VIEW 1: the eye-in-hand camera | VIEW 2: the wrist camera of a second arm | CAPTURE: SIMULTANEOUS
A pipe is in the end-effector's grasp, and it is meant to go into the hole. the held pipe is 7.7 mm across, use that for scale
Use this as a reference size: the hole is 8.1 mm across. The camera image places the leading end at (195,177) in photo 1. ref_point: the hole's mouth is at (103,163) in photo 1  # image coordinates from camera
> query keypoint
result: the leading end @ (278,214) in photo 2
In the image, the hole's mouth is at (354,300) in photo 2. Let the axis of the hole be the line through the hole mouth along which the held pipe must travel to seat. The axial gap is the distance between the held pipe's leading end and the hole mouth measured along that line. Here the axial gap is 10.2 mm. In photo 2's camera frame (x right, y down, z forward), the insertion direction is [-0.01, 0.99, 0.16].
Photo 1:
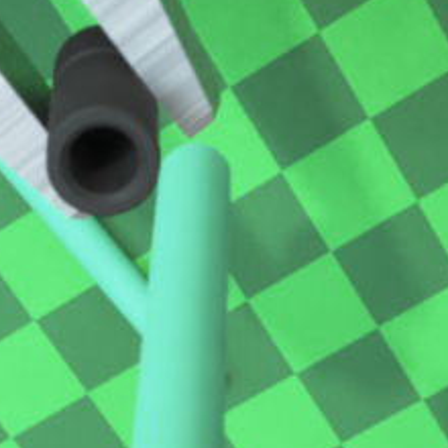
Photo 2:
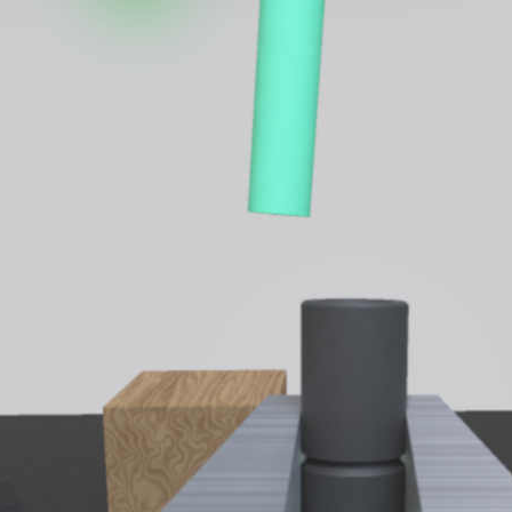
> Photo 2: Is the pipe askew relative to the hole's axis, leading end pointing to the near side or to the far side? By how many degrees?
far side, 1 degree
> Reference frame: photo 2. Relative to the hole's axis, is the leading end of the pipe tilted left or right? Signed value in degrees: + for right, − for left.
-4
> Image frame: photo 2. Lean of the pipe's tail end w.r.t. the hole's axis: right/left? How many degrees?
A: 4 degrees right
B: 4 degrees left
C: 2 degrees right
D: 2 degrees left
A
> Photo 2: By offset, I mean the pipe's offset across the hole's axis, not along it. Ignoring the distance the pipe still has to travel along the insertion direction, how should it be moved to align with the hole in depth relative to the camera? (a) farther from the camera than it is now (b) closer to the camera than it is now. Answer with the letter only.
b
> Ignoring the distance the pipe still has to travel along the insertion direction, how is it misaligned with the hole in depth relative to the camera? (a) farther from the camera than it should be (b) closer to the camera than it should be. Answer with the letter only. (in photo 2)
a
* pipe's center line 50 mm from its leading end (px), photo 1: (179,425)
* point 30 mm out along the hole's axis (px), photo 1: (101,280)
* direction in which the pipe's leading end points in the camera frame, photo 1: [0.04, -0.60, 0.80]
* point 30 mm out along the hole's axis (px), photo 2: (357,39)
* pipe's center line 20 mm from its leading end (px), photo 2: (289,43)
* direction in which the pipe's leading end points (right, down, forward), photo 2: [-0.08, 0.98, 0.17]
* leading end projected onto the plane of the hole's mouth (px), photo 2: (279,298)
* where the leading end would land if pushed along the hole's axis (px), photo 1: (192,141)
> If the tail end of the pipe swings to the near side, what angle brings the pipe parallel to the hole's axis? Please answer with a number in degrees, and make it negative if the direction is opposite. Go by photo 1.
+2
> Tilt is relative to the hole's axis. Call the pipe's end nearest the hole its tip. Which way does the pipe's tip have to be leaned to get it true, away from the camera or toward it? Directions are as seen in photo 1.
Away
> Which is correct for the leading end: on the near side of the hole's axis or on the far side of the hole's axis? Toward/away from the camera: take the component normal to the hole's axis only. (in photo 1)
near side
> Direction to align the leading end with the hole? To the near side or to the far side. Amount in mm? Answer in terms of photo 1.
far side, 2.2 mm
